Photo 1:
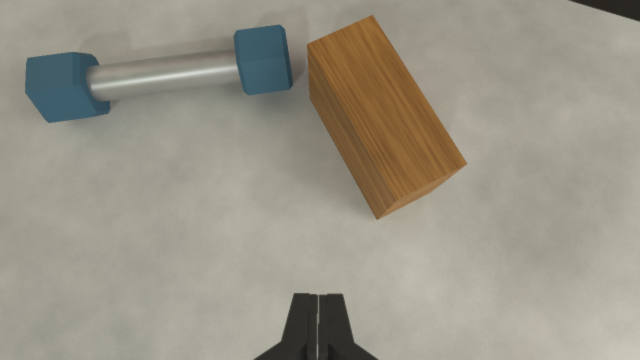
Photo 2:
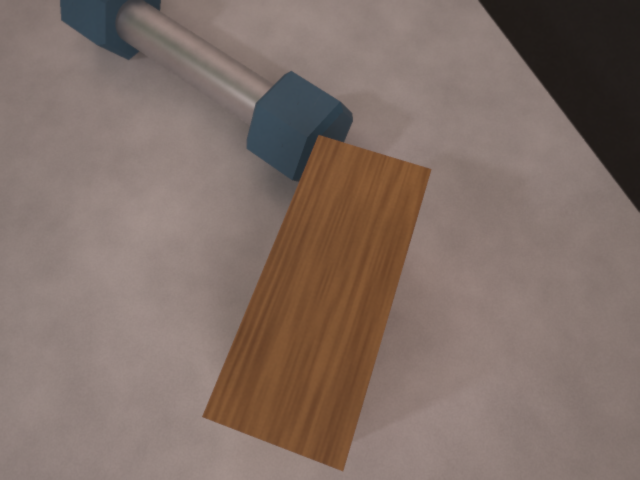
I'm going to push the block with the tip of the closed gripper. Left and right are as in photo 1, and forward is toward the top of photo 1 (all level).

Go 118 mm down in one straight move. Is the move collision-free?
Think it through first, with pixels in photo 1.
Path of the gripper's tip: (318, 309) to (318, 294)
Height above the table: 138 mm to 19 mm
Nothing is in the way.
Answer: Yes
